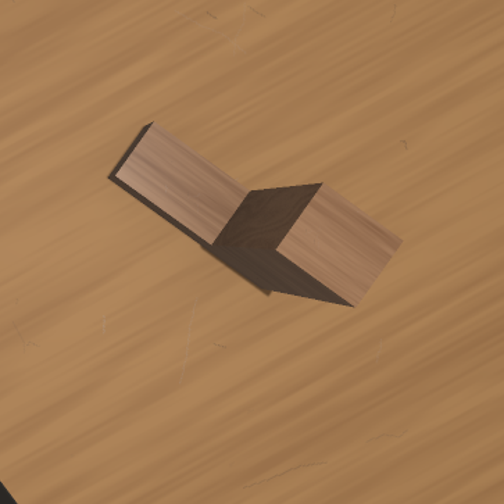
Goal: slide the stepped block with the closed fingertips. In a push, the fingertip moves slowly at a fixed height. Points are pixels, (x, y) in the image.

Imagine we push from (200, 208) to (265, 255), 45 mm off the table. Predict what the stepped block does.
It slides, and turns counterclockwise by about 15° (seen from above).

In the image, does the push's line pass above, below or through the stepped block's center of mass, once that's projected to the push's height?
Below it

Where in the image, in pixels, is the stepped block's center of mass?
(261, 228)
